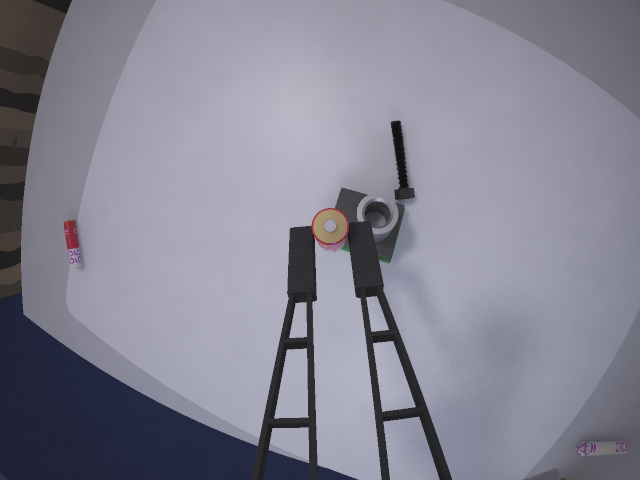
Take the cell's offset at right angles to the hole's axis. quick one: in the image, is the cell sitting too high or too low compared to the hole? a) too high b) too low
b
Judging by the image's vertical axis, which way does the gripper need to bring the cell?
Up
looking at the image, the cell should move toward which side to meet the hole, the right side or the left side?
the right side
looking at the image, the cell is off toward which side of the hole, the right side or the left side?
the left side
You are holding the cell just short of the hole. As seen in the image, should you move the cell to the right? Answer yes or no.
Yes
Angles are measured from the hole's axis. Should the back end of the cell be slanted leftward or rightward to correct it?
It should be slanted leftward.
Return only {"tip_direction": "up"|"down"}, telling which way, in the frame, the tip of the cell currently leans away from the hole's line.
{"tip_direction": "up"}
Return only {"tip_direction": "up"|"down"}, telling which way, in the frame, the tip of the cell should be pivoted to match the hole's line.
{"tip_direction": "down"}
